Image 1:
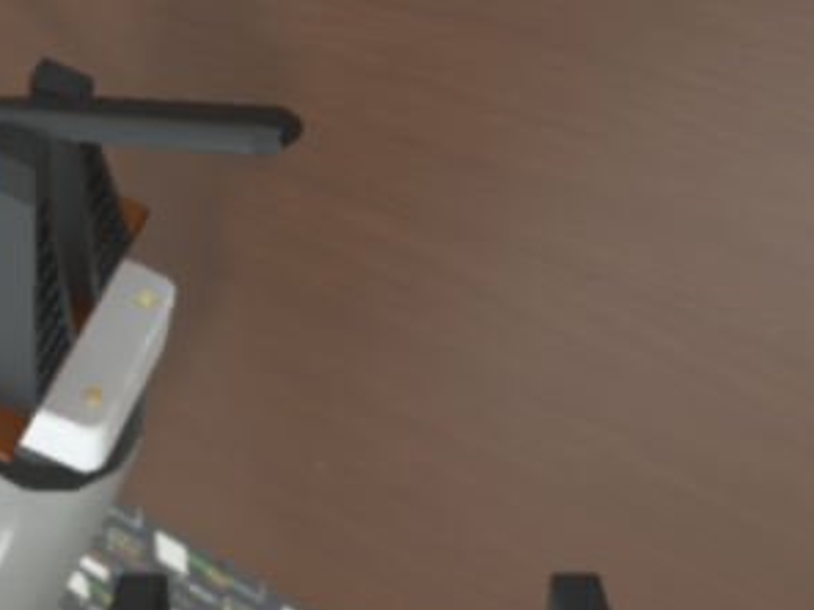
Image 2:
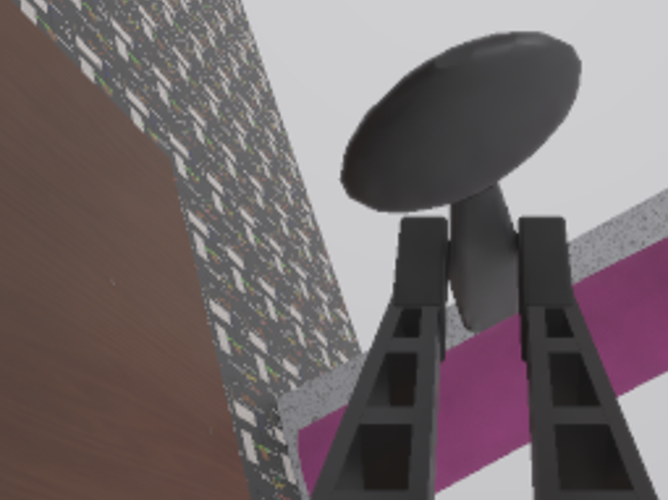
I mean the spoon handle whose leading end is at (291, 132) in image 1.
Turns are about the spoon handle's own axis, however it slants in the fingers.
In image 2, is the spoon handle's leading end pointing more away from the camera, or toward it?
away
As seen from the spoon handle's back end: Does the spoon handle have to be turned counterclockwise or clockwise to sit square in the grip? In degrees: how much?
clockwise, 25.8 degrees
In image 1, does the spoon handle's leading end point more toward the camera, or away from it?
toward
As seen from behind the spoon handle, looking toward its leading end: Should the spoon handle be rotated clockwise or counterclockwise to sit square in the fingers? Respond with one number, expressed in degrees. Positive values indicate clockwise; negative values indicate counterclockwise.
25.8
